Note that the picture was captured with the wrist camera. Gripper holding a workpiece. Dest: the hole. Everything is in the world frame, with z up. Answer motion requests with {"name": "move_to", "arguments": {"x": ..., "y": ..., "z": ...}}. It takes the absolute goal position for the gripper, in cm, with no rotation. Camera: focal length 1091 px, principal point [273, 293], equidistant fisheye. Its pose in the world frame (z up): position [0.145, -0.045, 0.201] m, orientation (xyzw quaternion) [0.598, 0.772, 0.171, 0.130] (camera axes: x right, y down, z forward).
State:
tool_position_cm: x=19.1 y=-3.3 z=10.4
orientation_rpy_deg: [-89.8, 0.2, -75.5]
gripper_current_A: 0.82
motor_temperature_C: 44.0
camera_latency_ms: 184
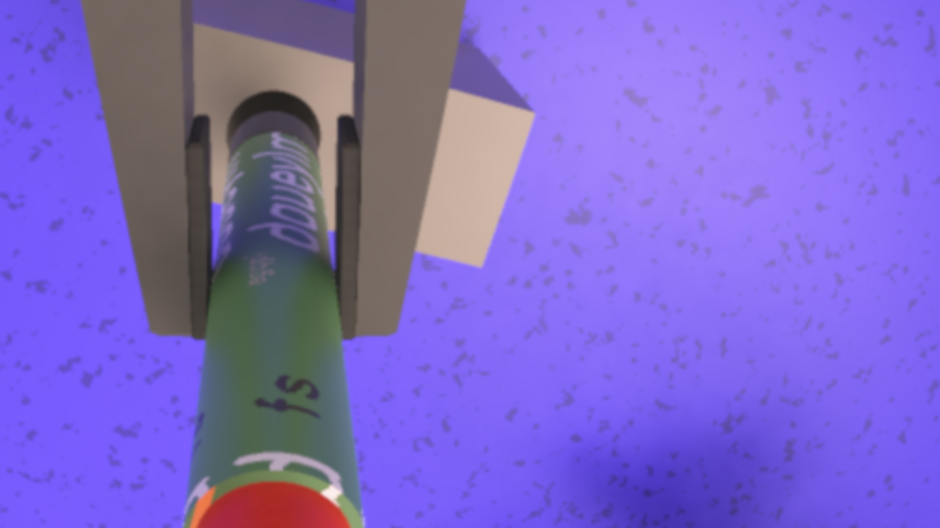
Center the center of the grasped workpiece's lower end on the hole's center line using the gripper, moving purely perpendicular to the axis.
{"name": "move_to", "arguments": {"x": 19.1, "y": -3.3, "z": 10.4}}
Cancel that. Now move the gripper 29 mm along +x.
{"name": "move_to", "arguments": {"x": 22.0, "y": -3.3, "z": 10.4}}
